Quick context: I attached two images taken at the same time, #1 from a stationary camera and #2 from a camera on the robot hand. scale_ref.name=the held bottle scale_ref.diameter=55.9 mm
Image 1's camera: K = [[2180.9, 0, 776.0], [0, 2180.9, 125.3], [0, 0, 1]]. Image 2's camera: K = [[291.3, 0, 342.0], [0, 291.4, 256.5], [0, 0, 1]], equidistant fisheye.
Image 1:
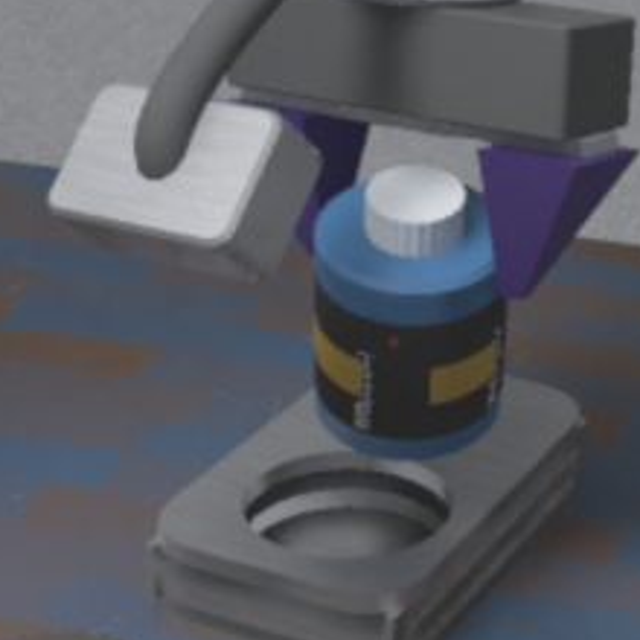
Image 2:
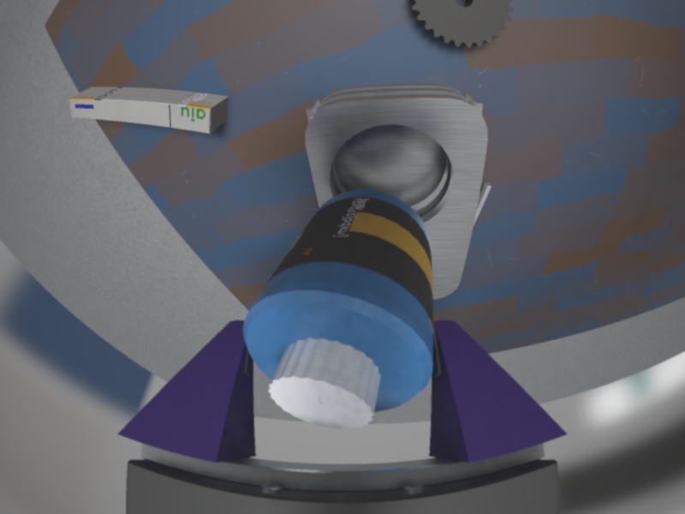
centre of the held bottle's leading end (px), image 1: (408, 402)
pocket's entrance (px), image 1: (348, 502)
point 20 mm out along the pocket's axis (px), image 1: (350, 444)
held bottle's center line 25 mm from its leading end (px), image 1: (410, 338)
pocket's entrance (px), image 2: (391, 183)
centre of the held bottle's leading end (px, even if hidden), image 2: (368, 246)
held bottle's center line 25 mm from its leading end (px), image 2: (358, 280)
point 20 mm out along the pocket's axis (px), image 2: (393, 206)
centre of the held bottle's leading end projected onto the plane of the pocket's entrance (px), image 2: (370, 205)
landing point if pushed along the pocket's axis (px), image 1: (404, 492)
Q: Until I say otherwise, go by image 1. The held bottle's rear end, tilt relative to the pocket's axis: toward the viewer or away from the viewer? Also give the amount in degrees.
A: 14 degrees toward
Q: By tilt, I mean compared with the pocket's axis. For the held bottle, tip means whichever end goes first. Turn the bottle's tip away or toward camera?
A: toward
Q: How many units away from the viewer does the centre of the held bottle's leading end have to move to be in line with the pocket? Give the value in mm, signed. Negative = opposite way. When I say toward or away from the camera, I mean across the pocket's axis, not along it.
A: -6.4
